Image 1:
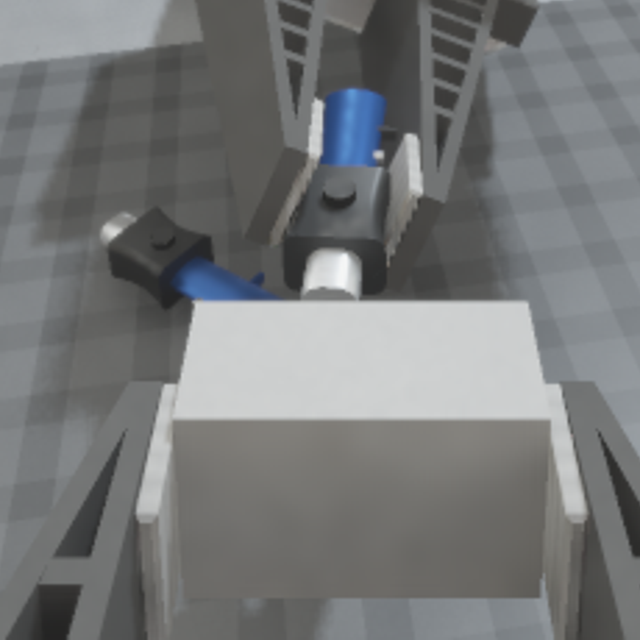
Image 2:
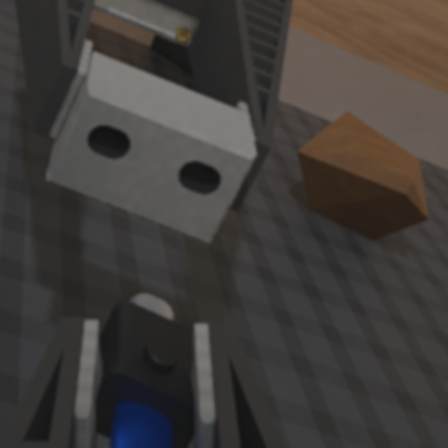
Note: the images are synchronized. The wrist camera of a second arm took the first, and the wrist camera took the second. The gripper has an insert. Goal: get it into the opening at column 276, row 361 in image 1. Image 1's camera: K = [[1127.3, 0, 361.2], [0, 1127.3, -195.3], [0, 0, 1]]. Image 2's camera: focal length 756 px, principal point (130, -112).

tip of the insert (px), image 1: (329, 303)
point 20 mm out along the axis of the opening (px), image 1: (288, 239)
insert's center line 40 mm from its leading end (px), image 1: (353, 114)
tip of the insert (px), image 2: (149, 311)
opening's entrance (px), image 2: (199, 177)
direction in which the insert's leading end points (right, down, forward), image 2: [0.06, -0.12, 0.99]
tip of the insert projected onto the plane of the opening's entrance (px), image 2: (150, 218)
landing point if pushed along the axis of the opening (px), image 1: (323, 450)
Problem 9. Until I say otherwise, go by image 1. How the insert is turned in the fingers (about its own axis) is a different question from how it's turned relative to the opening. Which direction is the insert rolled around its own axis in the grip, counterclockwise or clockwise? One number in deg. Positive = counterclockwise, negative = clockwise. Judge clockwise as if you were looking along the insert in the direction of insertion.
-23.1
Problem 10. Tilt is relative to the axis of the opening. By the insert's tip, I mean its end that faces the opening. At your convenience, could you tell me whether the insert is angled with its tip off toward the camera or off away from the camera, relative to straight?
Away
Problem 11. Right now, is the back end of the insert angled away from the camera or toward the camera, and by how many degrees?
Toward the camera, 5.1 degrees
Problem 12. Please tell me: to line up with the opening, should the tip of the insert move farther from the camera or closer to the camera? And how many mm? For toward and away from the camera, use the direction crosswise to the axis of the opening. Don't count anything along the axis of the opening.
closer, 11 mm
